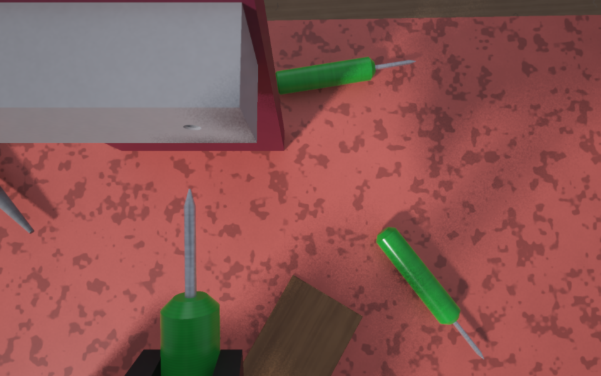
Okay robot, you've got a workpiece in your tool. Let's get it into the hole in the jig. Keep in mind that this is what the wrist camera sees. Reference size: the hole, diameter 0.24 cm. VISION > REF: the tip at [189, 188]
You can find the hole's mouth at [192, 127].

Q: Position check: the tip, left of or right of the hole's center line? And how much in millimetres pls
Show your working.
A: Tip at [189, 188], hole at [192, 127]
Gap along the axis ≈ 10.8 mm
Pushed straight in, it lands at [192, 127]
Its miss has a component of 0.1 px left
Scale that way ≈ 5.99 px/mm
Offset = 0.1 / 5.99 = 0.0 mm
Final answer: 0.0 mm

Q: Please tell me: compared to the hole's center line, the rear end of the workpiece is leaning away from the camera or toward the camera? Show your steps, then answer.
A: If it were straight, the workpiece would be seen about 83° from end-on
It's seen about 92° from end-on
Its rear end leans 92 - 83 = 9° away from the camera, so its tip points toward the camera
Final answer: Away

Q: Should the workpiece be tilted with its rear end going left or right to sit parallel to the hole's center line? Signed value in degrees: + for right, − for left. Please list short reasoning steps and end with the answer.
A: Tip at [189, 188]
30 mm back along its center line: [191, 361]
If it were straight, that would be at [182, 374]
The difference has a component of 8.8 px right
At about 6.32 px/mm, that's 8.8 / 6.32 = 1.4 mm
Its rear end leans asin(1.4 / 30) = 3° that way, so its tip points left
Final answer: -3

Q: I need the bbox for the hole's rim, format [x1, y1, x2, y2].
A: [185, 125, 199, 129]

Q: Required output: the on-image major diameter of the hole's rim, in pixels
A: 14 px

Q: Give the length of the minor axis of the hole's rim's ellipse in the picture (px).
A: 4 px
